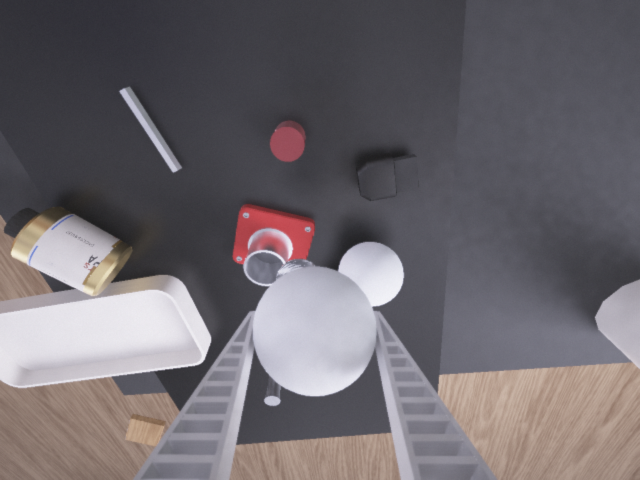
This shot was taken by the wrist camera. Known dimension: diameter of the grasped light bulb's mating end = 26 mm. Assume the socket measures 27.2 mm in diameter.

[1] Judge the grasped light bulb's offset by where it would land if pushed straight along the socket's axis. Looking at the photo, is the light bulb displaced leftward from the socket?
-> No
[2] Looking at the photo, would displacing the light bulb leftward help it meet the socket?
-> Yes
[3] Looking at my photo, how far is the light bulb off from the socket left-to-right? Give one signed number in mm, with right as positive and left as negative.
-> +21.1 mm
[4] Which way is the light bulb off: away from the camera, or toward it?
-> toward
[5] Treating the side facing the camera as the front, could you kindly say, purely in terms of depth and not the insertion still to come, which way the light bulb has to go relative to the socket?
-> Toward the back
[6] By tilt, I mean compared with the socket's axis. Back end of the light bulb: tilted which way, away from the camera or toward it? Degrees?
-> Toward the camera, 19°
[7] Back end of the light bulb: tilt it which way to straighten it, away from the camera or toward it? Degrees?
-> Away from the camera, 19°
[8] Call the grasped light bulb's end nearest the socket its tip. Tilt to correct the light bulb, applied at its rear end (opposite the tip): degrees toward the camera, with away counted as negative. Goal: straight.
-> -19°
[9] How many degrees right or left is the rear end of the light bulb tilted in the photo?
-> 6° right.
